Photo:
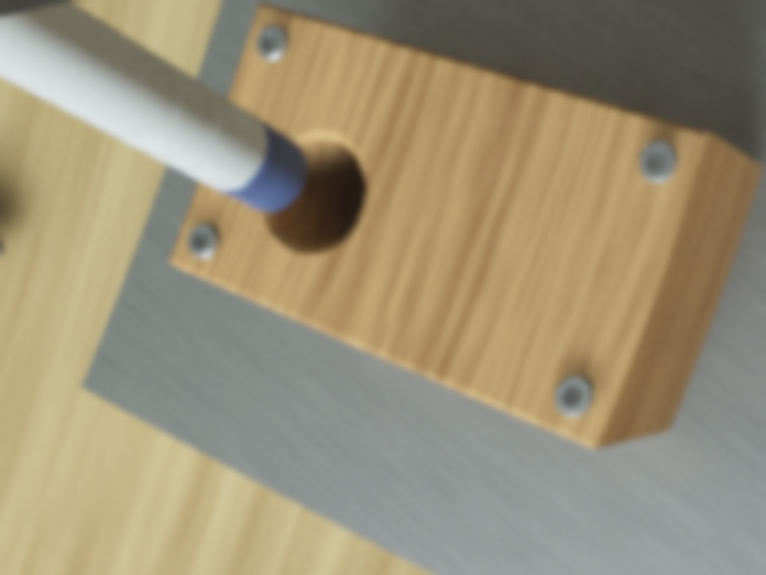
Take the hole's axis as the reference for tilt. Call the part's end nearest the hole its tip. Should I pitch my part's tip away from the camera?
Yes.

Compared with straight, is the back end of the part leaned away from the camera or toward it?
Away from the camera

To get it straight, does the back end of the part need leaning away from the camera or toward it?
Toward the camera

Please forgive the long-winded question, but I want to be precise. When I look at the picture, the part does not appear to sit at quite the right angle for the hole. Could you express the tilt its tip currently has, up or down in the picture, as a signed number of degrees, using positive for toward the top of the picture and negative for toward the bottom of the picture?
-8°

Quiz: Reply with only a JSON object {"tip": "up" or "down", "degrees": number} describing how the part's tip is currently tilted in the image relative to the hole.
{"tip": "down", "degrees": 8}

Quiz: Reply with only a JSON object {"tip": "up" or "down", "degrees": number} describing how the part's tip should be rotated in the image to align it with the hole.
{"tip": "up", "degrees": 8}

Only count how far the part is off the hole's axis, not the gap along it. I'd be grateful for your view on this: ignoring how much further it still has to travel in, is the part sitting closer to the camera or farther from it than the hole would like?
closer
